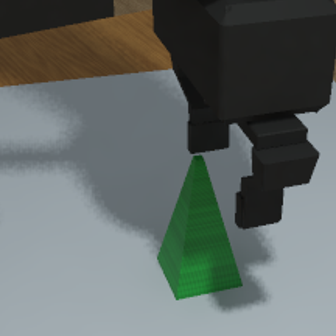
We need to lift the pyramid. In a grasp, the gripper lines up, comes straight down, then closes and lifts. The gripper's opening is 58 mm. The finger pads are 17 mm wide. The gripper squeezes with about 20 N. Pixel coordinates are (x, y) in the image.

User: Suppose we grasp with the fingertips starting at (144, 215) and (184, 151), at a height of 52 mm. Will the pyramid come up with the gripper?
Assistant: No
